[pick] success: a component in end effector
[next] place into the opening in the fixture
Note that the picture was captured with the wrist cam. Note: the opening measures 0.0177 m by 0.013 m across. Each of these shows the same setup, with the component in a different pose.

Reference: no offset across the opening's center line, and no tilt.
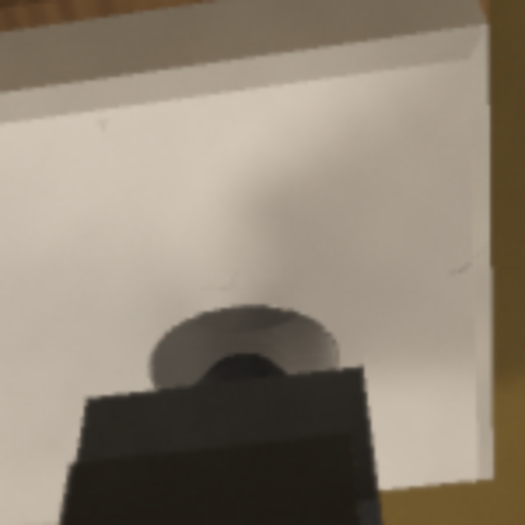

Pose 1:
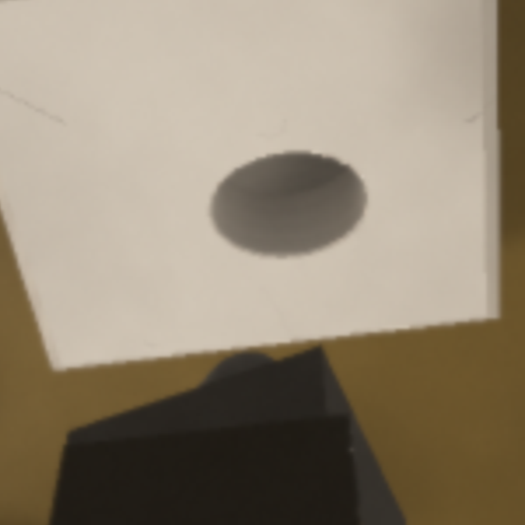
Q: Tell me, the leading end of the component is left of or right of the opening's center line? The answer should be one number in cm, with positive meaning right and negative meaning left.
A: -0.51
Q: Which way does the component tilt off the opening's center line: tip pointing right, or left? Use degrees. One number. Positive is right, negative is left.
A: 0
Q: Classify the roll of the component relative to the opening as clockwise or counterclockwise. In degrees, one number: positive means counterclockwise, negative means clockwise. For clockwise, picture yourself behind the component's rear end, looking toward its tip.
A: +15
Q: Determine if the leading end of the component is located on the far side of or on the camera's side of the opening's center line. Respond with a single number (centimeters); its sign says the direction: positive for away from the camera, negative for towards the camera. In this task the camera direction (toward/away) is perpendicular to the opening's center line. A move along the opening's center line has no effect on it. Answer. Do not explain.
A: +0.11
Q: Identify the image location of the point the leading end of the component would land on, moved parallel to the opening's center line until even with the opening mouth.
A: (244,216)

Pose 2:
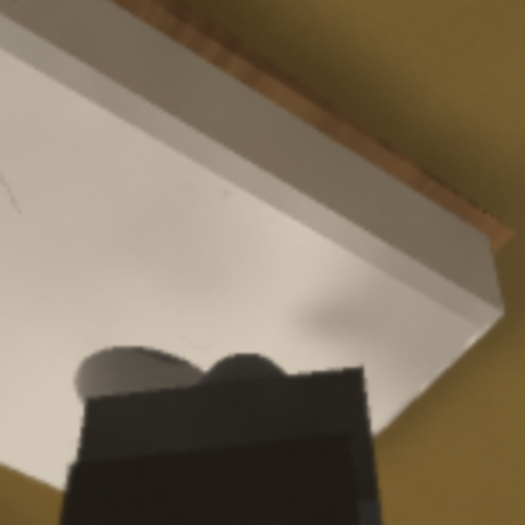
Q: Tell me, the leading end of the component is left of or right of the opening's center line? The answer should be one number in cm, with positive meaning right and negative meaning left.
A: +0.85
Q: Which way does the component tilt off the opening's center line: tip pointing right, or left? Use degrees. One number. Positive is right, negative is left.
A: -1
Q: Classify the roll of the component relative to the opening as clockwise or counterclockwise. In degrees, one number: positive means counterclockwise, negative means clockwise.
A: +42
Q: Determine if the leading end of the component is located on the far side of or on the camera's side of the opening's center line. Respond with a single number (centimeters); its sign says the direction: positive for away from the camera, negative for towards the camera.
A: -1.27
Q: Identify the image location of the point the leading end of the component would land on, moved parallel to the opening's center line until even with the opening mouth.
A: (245,315)
